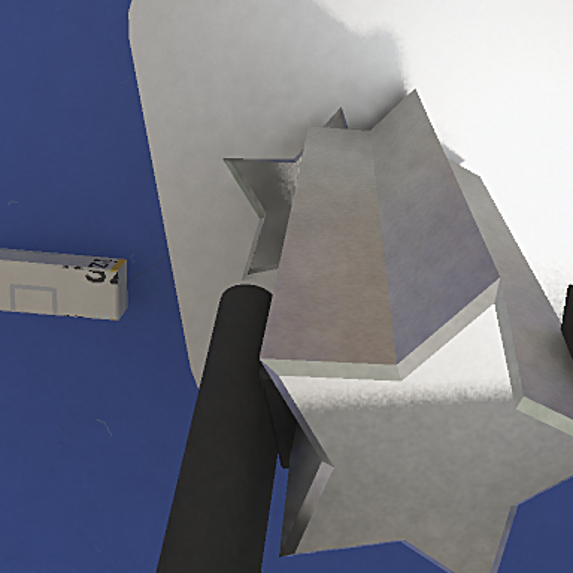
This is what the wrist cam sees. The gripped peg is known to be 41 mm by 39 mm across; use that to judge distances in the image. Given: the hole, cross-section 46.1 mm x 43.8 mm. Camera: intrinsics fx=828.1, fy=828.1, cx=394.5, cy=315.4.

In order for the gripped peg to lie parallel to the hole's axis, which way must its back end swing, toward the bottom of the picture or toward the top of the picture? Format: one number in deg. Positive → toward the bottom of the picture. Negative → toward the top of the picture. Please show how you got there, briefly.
Leading end at [387, 177]
50 mm back along its center line: [399, 251]
If it were straight, that would be at [399, 237]
The difference has a component of 14.7 px toward the bottom of the picture
At about 5.43 px/mm, that's 14.7 / 5.43 = 2.7 mm
Its back end leans asin(2.7 / 50) = 3° that way, so its leading end points toward the top of the picture
Answer: -3
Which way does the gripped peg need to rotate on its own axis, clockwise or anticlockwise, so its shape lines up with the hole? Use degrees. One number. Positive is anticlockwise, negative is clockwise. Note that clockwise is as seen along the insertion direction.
3
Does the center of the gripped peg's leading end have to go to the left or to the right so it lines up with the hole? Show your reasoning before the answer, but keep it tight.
Leading end at [387, 177], hole at [318, 213]
Gap along the axis ≈ 7.0 mm
Pushed straight in, it lands at [386, 171]
Its miss has a component of 68.2 px to the right
Scale that way ≈ 4.13 px/mm
Offset = 68.2 / 4.13 = 16.5 mm
Answer: Left
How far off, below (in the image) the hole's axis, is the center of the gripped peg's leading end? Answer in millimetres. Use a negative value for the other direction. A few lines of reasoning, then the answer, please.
Leading end at [387, 177], hole at [318, 213]
Gap along the axis ≈ 7.0 mm
Pushed straight in, it lands at [386, 171]
Its miss has a component of 41.1 px toward the top of the picture
Scale that way ≈ 4.07 px/mm
Offset = 41.1 / 4.07 = 10.1 mm
Answer: -10.1
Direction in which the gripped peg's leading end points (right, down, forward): [-0.05, -0.41, 0.91]
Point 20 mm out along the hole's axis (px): [315, 236]
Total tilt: 3°
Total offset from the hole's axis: 19.3 mm
